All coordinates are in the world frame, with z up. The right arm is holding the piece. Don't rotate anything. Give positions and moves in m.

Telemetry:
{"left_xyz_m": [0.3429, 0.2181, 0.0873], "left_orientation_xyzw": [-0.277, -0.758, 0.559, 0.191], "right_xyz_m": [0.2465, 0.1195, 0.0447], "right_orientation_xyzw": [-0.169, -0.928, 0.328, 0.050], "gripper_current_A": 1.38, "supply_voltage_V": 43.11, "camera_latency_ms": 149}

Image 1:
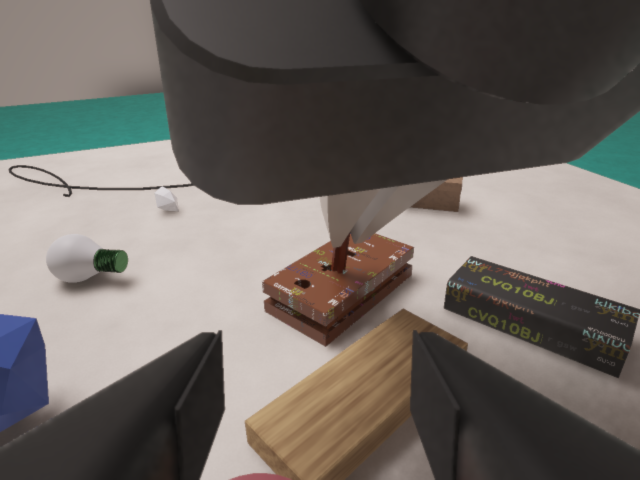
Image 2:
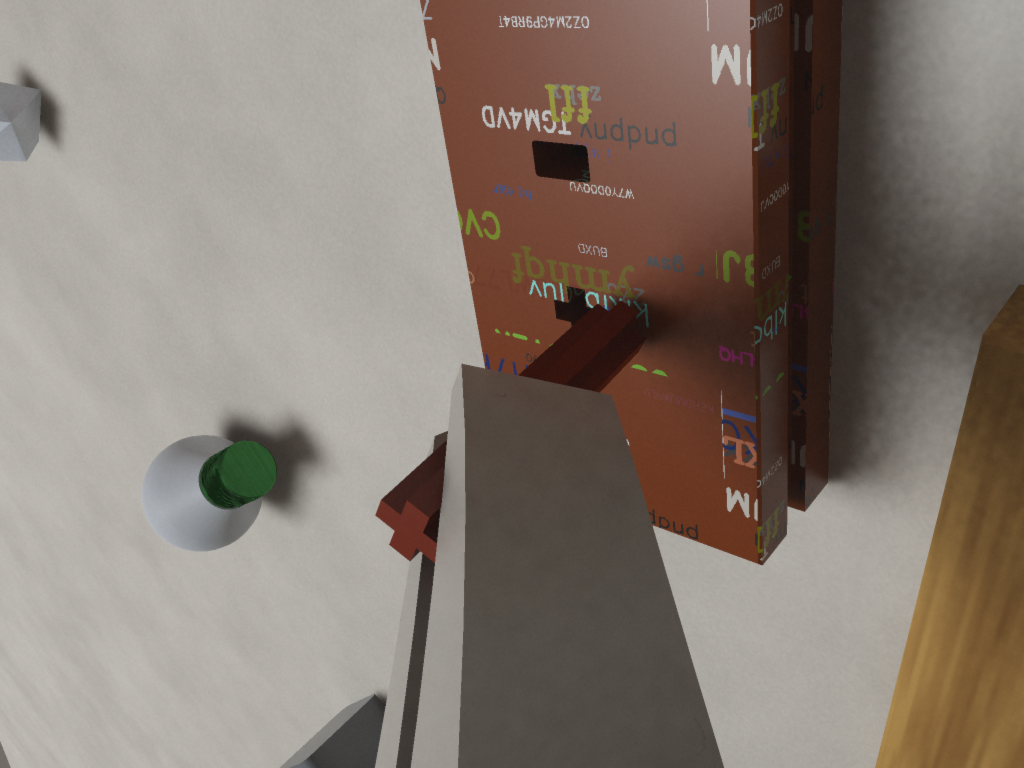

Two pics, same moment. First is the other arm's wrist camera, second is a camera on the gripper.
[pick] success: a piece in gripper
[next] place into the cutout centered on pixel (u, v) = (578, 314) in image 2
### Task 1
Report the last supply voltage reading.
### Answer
43.11 V

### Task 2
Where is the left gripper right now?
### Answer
[0.3429, 0.2181, 0.0873]

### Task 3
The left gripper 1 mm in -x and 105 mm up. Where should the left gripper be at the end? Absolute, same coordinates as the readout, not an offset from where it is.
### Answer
[0.3419, 0.2181, 0.1923]

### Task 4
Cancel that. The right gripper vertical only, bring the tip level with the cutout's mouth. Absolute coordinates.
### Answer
[0.2465, 0.1195, 0.0429]
